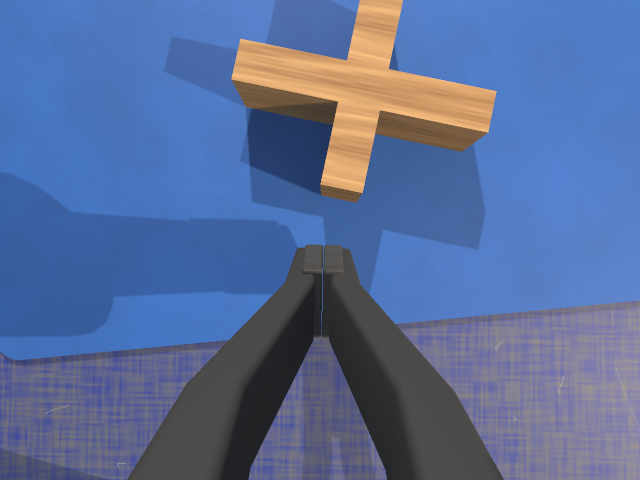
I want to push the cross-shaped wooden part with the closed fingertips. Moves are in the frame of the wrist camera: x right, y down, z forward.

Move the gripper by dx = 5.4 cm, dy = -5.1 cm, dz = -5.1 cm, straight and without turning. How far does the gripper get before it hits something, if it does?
All the way

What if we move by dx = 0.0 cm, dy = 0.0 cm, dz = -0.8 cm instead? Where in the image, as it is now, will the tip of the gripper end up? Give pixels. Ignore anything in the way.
(322, 278)
